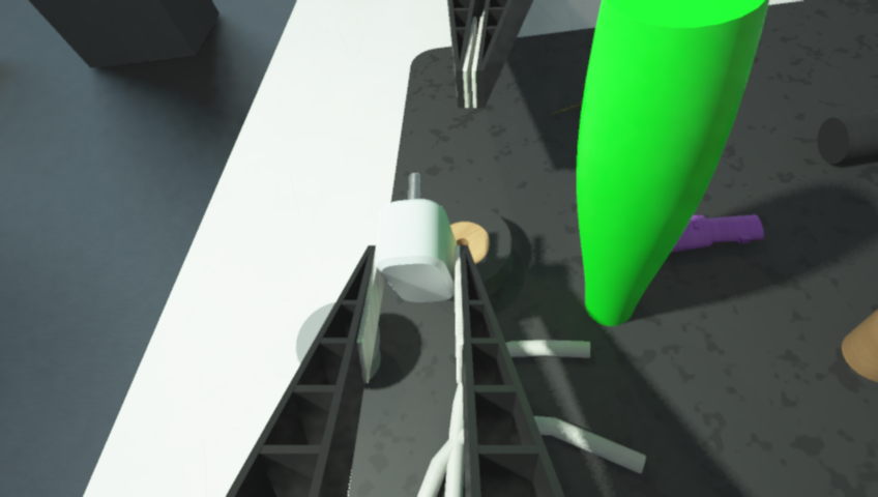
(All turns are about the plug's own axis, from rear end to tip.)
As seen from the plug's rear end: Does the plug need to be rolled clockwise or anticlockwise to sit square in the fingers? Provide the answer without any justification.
Clockwise
